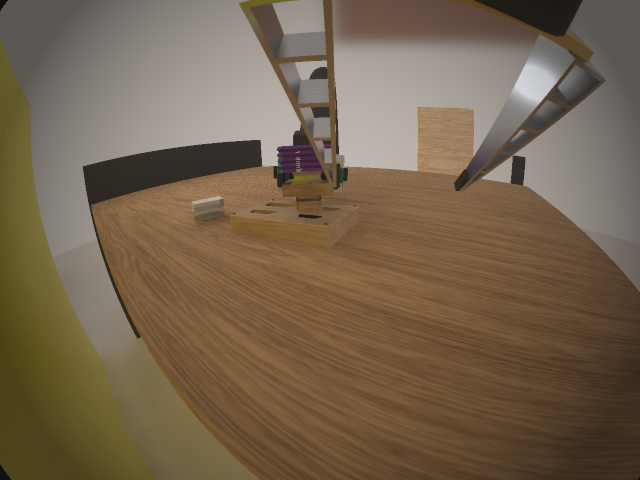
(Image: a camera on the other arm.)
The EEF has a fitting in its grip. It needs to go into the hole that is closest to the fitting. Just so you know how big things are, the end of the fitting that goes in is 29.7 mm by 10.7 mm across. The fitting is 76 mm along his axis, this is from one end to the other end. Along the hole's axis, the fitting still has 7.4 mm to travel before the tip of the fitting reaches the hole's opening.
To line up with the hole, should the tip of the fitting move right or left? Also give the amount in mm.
0.6 mm left
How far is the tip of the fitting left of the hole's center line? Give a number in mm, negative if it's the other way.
-0.6
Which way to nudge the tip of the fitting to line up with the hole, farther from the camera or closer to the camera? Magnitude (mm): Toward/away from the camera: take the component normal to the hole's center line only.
Unclear from this view: probably between 8.0 mm closer and 11.0 mm farther. I'd look again from closer, or from another side.
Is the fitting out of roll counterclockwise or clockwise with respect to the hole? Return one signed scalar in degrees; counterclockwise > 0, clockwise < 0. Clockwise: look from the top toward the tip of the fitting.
+28
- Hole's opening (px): (308, 216)
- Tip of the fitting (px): (309, 211)
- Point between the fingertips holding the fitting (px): (308, 180)
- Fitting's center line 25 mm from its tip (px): (308, 190)
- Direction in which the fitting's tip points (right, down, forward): [0.03, 0.93, 0.35]
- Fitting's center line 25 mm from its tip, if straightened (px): (308, 190)
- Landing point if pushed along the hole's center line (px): (309, 217)
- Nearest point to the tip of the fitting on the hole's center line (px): (308, 210)
